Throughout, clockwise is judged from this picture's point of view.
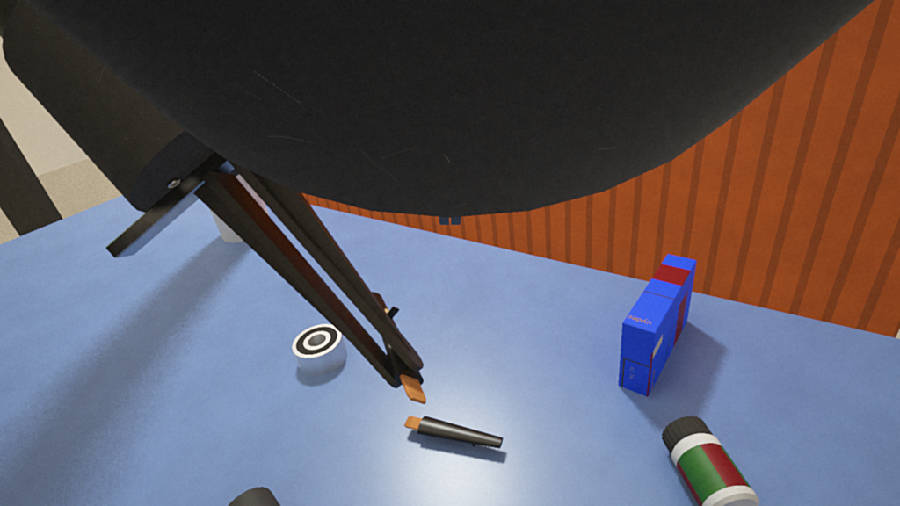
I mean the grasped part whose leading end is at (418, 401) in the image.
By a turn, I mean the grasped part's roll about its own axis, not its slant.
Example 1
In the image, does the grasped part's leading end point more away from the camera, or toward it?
Toward

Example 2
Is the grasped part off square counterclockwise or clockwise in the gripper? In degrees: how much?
Counterclockwise, 13.2 degrees
